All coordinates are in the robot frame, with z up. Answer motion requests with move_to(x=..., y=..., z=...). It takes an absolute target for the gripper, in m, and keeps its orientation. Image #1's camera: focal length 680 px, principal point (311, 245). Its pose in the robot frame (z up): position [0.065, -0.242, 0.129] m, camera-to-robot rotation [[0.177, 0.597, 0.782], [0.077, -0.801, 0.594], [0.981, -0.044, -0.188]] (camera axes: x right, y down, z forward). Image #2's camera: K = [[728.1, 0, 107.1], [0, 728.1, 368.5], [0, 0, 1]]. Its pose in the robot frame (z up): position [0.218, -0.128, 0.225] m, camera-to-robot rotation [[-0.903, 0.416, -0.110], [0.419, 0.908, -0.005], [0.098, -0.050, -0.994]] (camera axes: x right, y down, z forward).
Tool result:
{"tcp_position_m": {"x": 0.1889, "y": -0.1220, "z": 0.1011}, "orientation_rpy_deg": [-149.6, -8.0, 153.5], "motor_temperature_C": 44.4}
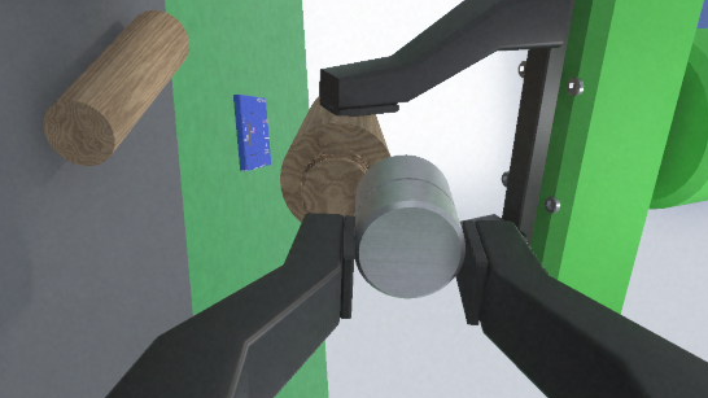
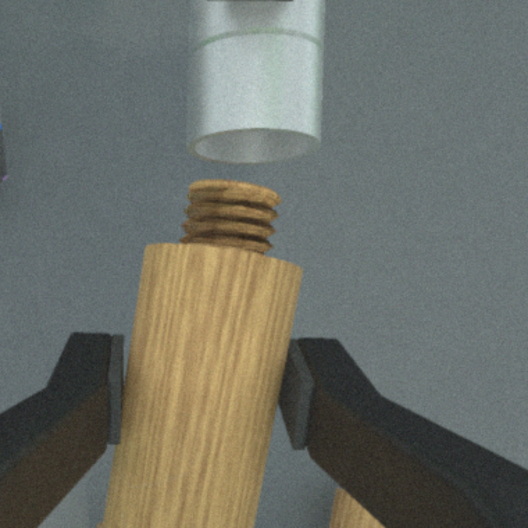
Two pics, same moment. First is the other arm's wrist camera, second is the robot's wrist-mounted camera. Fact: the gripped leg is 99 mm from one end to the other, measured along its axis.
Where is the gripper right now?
{"x": 0.1889, "y": -0.1220, "z": 0.1011}
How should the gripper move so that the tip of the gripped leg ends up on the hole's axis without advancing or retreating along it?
move_to(x=0.1905, y=-0.1215, z=0.1147)
